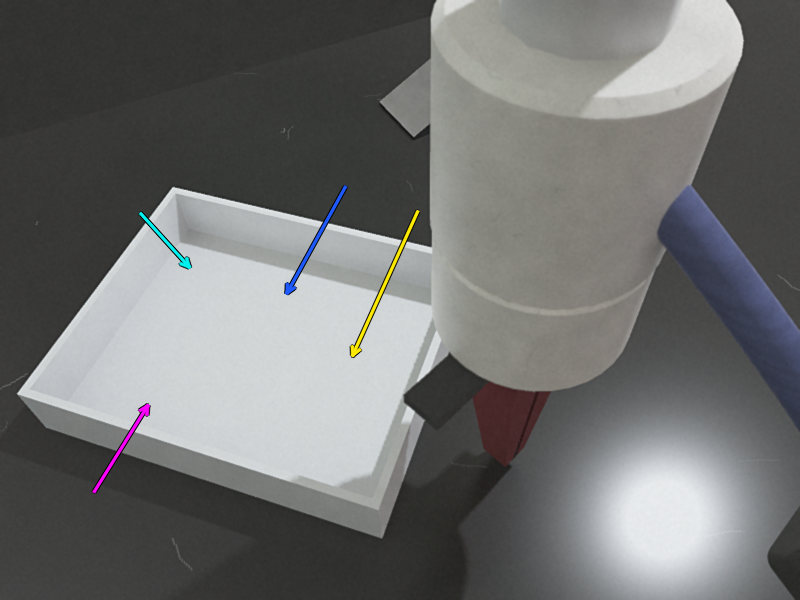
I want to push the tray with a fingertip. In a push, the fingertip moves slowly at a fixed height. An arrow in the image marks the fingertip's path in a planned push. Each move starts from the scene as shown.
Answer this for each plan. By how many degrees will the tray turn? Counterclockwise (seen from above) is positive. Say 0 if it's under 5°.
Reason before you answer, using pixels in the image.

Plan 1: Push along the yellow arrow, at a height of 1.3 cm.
Center of mass: (266, 347)
Path: (417, 211) to (352, 355)
Looking along the push, its line passes 4.6 cm left of the center of mass.
Pushing on the left turns it clockwise.
Answer: -26

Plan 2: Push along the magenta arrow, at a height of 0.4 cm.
Center of mass: (266, 347)
Path: (94, 491) to (147, 405)
Looking along the push, its line passes 4.5 cm left of the center of mass.
Pushing on the left turns it clockwise.
Answer: -12
